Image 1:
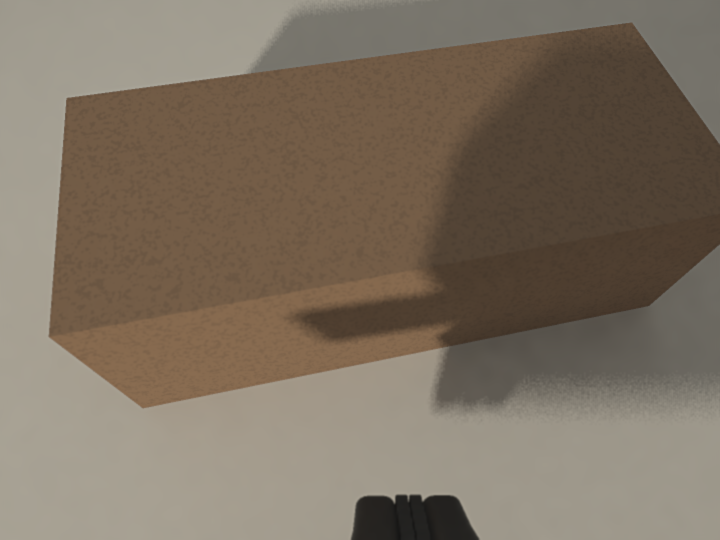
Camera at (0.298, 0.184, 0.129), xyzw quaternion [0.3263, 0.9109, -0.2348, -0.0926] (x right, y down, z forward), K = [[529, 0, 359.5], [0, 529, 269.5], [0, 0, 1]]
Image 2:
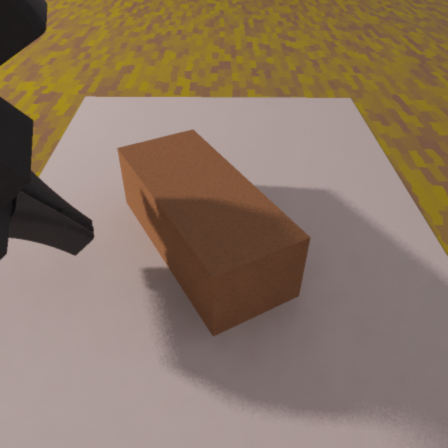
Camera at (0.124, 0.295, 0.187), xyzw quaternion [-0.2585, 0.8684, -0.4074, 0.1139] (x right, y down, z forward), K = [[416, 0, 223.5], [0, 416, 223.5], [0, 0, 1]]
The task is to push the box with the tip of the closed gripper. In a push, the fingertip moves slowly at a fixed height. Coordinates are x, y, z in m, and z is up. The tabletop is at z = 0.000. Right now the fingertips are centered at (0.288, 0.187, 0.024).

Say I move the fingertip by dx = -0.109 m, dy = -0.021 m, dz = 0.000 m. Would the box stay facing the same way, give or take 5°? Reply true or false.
false
